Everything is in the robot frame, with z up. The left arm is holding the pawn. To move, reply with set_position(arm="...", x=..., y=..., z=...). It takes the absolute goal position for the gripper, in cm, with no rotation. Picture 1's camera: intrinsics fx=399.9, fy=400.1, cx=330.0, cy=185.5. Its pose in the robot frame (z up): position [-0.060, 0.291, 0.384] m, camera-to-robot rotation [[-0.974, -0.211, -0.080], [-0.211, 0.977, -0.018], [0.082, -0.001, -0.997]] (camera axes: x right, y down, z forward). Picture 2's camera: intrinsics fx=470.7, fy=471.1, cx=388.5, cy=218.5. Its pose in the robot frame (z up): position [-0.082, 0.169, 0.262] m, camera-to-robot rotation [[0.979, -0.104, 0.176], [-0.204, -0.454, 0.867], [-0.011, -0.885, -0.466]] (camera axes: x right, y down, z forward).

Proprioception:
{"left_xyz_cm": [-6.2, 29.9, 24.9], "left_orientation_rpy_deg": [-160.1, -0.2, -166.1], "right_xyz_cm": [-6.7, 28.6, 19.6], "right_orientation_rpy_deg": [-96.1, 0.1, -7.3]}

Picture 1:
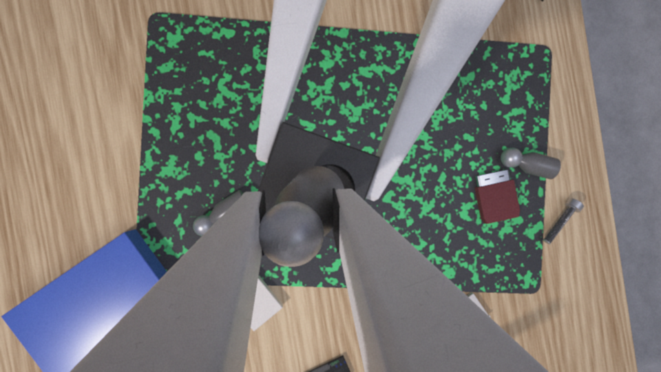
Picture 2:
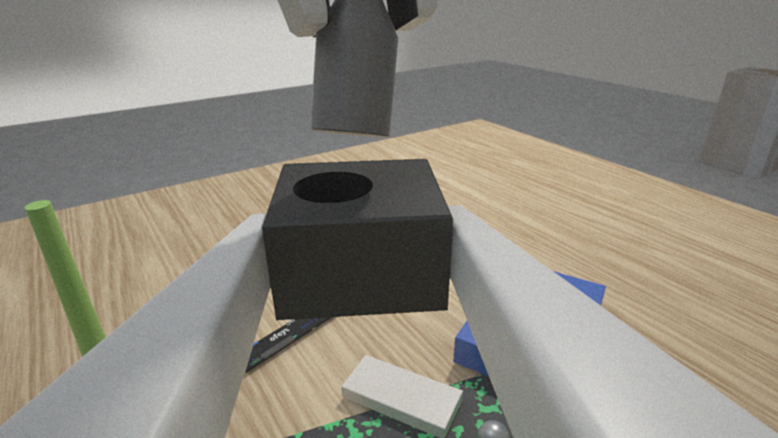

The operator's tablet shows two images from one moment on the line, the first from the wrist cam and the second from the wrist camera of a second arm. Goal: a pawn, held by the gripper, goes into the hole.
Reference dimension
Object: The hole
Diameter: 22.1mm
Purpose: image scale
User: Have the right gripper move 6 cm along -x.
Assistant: set_position(arm="right", x=-12.7, y=28.6, z=19.6)

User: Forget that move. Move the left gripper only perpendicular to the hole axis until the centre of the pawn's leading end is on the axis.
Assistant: set_position(arm="left", x=-6.8, y=29.7, z=24.9)
